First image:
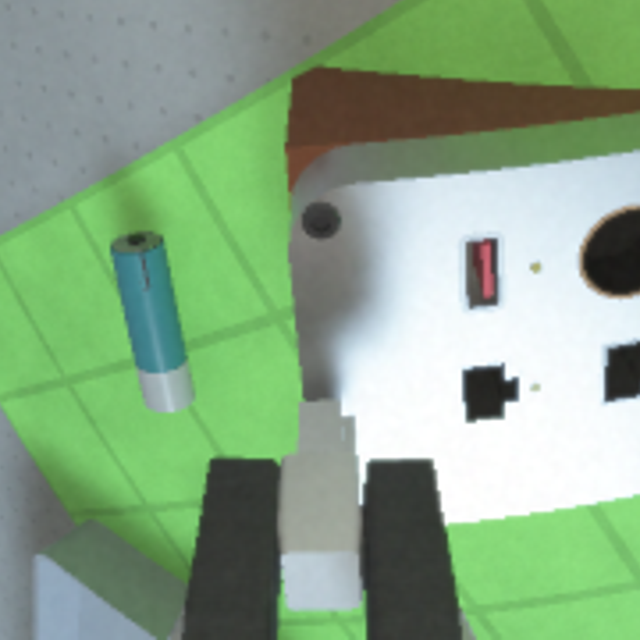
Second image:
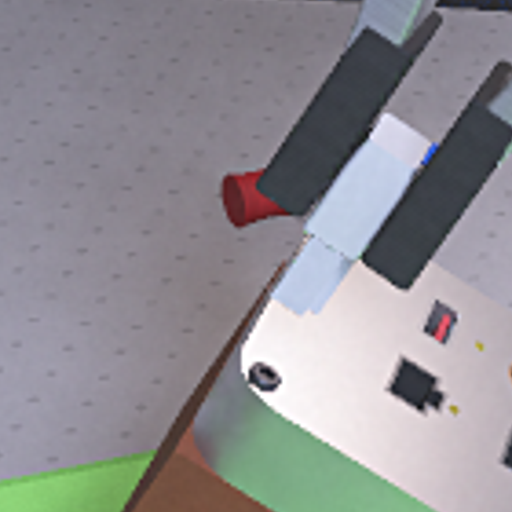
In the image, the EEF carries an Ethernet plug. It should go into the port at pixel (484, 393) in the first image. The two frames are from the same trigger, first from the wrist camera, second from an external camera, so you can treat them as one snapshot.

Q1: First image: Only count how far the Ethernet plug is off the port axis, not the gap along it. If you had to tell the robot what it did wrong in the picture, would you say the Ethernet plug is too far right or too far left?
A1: I'd say it's too far left.
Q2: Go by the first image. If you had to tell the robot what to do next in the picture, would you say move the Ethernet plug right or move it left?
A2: I'd say move it right.
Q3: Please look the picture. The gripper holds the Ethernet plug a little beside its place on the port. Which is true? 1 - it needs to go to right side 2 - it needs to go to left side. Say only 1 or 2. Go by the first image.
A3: 1
